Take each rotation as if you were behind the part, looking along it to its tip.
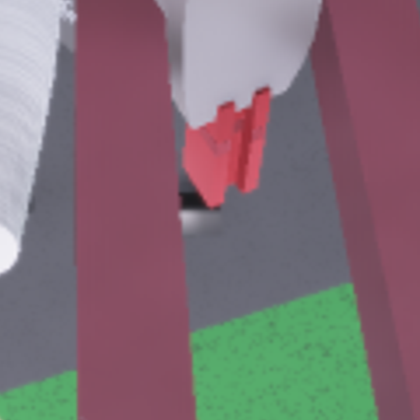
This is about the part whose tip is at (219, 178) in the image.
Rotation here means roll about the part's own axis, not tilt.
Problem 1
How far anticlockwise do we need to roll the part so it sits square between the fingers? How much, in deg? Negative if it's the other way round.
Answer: -25

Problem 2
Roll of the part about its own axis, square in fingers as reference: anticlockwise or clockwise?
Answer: Anticlockwise
